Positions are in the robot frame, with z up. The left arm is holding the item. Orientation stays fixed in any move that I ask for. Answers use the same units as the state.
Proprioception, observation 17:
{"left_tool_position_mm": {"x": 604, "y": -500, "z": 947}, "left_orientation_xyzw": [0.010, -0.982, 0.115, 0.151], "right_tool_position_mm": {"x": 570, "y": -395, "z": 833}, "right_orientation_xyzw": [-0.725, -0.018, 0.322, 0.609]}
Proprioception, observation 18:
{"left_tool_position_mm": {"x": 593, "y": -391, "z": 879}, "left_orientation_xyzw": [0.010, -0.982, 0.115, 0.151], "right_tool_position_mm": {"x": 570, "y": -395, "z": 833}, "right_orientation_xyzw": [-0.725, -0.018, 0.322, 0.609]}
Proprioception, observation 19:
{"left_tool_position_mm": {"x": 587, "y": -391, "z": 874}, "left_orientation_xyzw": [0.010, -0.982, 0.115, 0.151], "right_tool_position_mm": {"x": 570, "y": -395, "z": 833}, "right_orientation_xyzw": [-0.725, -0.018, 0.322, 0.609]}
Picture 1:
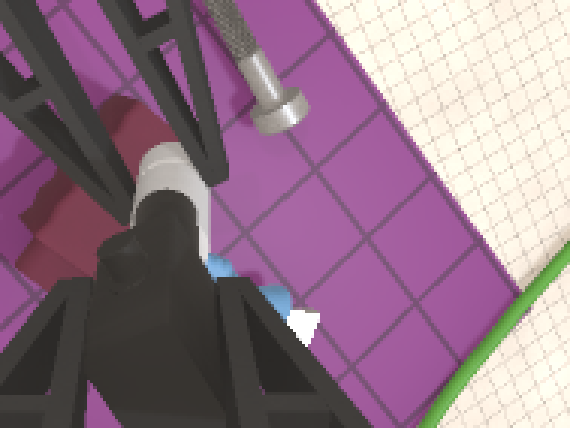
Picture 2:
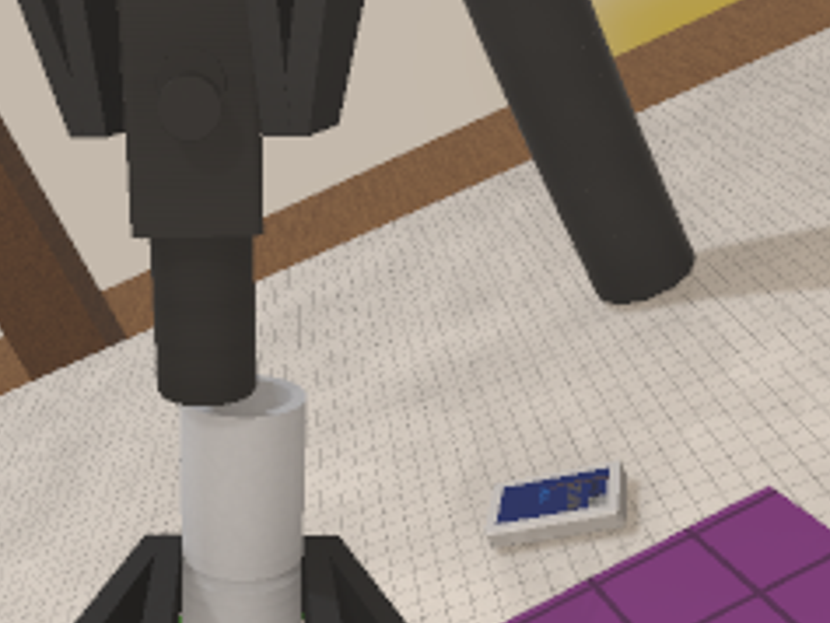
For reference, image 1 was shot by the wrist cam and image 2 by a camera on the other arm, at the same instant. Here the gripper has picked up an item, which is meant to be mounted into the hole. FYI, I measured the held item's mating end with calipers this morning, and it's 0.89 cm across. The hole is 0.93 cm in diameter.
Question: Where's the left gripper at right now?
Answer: {"x": 587, "y": -391, "z": 874}
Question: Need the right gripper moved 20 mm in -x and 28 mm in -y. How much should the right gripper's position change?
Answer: {"x": -20, "y": -28, "z": 0}
